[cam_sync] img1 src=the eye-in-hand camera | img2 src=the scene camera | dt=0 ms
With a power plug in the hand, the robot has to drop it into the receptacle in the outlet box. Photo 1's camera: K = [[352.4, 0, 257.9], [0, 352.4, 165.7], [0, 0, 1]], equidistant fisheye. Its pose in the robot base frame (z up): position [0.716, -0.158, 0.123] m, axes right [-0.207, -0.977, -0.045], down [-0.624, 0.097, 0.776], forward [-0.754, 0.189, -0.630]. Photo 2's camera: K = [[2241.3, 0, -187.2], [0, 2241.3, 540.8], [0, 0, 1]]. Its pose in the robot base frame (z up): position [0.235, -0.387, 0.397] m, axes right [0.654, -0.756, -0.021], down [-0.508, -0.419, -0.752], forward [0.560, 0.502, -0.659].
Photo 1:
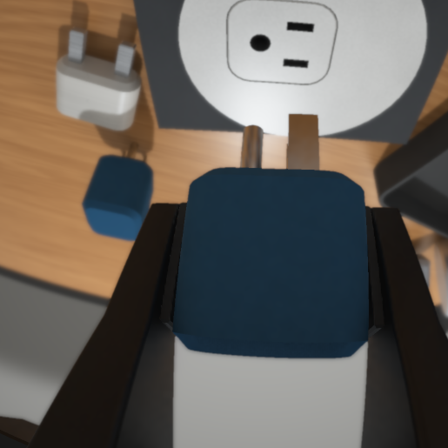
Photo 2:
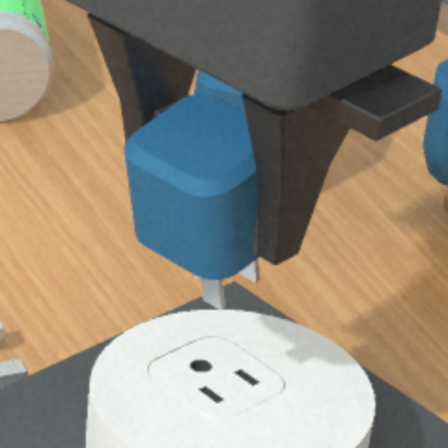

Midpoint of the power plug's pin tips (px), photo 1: [278, 129]
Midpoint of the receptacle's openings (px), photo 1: [280, 44]
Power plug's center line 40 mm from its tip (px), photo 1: [271, 310]
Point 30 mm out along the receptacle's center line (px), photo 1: [280, 113]
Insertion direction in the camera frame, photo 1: [0.04, -0.78, 0.63]
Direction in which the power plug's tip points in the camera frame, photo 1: [0.05, -0.90, 0.44]
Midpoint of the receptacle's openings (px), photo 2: [215, 376]
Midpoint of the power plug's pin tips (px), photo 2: [217, 282]
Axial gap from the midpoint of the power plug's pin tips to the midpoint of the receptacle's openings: 31.7 mm
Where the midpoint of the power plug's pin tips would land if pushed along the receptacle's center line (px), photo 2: [205, 381]
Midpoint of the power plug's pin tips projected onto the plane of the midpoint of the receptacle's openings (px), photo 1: [279, 54]
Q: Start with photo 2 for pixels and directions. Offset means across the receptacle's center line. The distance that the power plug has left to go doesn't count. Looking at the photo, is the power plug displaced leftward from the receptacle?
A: Yes
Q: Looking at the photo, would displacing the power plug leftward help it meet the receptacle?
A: No
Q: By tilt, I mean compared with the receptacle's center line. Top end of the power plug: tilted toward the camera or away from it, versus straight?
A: Toward
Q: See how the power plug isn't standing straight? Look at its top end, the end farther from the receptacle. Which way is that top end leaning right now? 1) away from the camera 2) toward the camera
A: 2
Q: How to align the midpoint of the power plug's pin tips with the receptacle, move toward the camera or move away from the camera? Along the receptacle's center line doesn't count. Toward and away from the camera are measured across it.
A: Away
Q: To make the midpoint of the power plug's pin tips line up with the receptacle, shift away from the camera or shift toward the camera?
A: Away
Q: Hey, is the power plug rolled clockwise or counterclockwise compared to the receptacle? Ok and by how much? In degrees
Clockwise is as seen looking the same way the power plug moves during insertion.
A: Counterclockwise, 4°
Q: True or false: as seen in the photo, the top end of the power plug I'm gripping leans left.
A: True
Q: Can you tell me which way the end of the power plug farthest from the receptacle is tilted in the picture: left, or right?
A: Left
